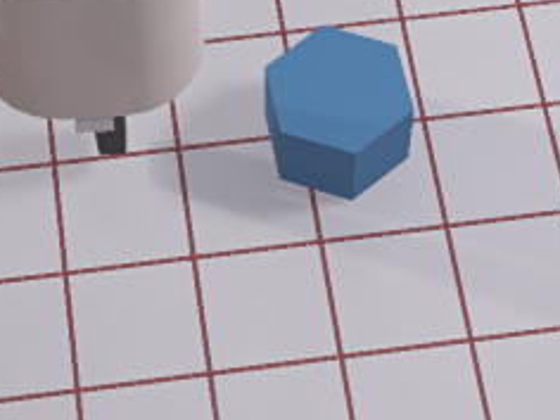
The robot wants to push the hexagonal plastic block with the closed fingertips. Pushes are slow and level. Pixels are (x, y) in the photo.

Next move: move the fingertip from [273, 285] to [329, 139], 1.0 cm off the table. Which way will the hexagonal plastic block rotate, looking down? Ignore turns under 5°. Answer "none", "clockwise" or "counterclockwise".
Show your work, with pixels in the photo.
In the photo, it goes mostly up.
The center of mass is at [337, 112]. Projected to the push's height, it's at [337, 119].
The push's line passes through the center of mass.
Pushing up, through the center of mass, slides it with almost no turn.
Answer: none
